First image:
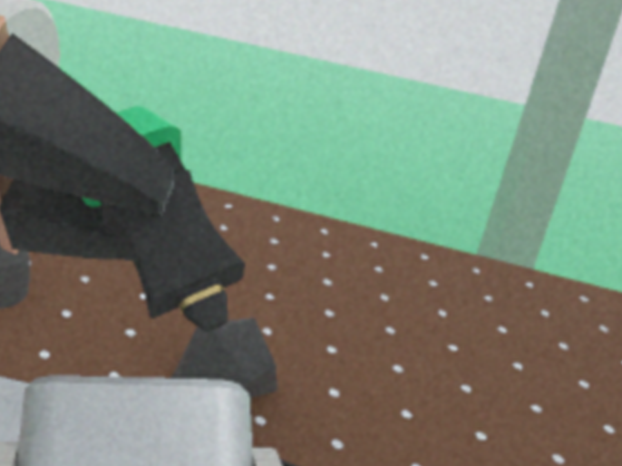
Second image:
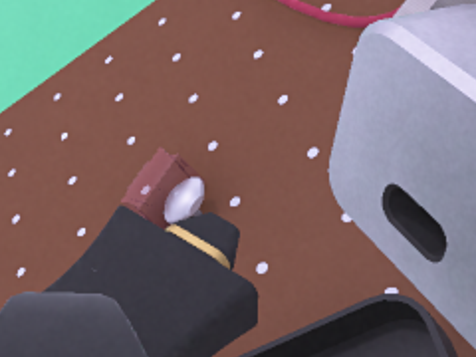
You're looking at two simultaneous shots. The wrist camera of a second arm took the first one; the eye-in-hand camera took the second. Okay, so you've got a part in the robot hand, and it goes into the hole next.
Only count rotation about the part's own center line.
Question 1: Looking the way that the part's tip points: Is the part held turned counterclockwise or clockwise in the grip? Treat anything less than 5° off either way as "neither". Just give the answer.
neither
